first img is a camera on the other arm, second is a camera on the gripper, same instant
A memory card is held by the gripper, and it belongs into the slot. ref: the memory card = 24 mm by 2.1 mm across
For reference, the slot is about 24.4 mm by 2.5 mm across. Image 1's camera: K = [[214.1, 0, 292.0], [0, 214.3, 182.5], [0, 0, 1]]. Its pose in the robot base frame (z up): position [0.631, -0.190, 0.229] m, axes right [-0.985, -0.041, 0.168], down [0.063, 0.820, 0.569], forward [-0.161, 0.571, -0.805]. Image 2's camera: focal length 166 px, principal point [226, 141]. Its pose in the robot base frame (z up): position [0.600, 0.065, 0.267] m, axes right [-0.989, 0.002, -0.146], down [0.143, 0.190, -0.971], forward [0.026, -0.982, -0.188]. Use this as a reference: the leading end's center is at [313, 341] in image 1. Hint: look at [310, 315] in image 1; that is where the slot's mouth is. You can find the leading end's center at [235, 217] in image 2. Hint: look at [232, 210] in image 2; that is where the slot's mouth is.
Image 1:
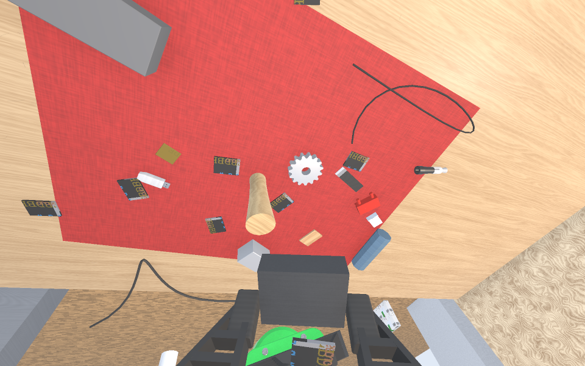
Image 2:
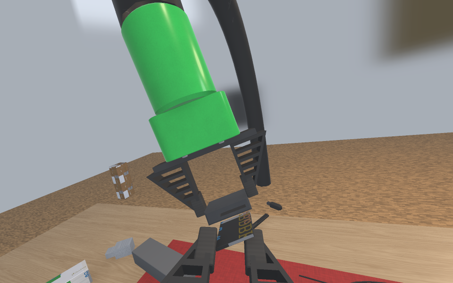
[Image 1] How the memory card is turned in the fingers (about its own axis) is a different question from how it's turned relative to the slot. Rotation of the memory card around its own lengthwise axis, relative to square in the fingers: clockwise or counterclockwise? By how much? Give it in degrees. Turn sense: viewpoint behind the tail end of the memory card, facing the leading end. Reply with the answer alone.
25° counterclockwise
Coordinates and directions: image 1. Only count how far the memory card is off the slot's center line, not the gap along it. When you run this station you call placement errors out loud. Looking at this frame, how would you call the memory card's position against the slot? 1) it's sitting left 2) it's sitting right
2
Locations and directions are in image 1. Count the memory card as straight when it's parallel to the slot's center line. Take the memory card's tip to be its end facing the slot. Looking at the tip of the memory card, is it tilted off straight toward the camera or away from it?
Toward
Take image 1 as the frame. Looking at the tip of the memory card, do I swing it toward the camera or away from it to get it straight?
Away
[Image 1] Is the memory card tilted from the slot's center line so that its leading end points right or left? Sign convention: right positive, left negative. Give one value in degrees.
3
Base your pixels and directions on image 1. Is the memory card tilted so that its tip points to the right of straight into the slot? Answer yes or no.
yes
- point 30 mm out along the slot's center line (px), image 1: [309, 354]
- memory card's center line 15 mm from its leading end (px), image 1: [311, 357]
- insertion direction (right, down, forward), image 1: [-0.01, -0.94, -0.33]
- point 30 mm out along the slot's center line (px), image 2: [232, 224]
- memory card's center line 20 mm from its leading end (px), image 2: [235, 231]
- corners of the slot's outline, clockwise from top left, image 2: [219, 214], [245, 204], [246, 206], [220, 216]
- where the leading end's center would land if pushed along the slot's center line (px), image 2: [235, 209]
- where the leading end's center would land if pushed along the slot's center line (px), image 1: [314, 316]
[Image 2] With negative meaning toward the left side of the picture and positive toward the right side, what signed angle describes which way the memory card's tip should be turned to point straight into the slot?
-2°
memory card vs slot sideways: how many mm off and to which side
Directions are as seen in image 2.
2.2 mm, right
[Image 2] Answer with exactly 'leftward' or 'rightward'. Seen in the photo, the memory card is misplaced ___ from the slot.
rightward
